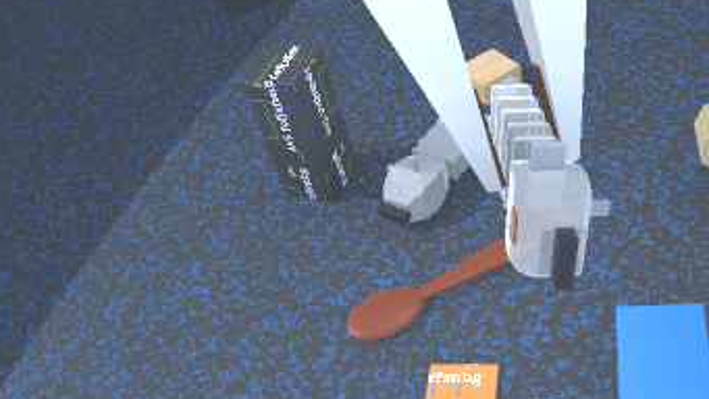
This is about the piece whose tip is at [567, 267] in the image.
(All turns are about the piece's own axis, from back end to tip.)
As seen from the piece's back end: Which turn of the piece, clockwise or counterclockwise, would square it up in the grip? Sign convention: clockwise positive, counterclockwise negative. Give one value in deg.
17
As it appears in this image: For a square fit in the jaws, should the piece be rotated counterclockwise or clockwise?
Counterclockwise
